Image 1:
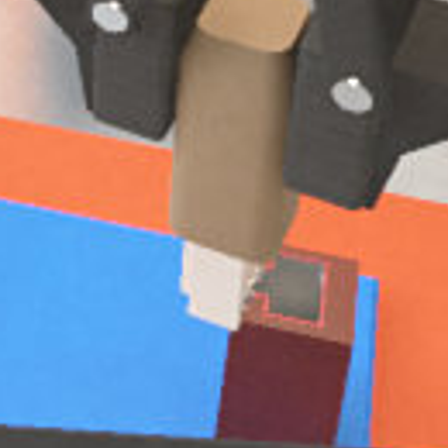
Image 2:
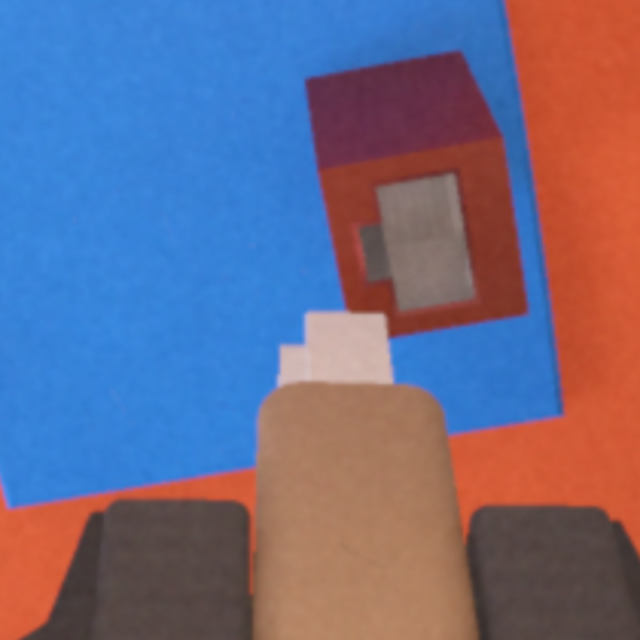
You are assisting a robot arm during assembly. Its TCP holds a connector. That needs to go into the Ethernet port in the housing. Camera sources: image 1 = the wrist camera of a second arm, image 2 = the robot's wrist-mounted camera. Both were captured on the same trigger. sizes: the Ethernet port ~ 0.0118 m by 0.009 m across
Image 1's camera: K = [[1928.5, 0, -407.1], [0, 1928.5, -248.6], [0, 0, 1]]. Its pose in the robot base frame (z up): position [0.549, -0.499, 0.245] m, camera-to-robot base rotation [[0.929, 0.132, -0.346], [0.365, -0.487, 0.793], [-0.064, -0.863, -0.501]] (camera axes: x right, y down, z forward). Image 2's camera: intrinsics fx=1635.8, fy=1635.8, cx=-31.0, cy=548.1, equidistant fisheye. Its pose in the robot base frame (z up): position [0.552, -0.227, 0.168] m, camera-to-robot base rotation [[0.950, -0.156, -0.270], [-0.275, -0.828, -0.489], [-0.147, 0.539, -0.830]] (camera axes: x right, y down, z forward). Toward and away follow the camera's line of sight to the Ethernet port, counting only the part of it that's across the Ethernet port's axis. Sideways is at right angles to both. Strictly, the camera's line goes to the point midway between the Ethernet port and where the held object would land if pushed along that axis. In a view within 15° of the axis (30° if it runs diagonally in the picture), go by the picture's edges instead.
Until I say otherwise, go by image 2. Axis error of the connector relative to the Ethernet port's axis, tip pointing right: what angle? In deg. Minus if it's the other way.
1

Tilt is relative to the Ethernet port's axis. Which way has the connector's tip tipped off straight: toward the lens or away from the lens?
Toward the lens, by 2°.

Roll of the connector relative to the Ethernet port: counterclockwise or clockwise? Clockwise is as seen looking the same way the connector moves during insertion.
Clockwise

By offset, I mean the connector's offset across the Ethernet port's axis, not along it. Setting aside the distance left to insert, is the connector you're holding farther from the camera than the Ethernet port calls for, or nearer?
Farther

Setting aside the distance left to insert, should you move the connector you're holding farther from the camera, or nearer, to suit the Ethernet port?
Nearer
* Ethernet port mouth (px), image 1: (296, 288)
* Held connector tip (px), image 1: (225, 294)
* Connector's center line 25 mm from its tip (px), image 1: (238, 162)
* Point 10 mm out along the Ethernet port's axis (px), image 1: (304, 236)
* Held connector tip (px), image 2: (342, 371)
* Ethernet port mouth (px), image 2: (426, 243)
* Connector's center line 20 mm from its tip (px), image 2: (350, 497)
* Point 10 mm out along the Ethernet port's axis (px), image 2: (439, 290)
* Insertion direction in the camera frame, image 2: [0.15, -0.54, 0.83]
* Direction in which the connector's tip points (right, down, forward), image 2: [0.16, -0.57, 0.80]
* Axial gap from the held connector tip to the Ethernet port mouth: 4 mm
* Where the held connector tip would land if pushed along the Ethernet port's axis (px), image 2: (340, 349)
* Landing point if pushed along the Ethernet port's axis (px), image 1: (222, 317)

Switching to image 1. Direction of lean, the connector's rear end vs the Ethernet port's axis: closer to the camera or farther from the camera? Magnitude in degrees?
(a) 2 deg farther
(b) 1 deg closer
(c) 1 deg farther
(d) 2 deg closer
d

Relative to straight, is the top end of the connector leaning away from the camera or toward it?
It leans 2 degrees toward the camera.

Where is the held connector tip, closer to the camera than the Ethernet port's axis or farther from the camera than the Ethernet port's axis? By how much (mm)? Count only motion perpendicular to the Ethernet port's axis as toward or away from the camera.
9 mm closer

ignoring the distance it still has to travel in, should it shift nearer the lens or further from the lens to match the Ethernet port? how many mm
further from the lens, 9 mm
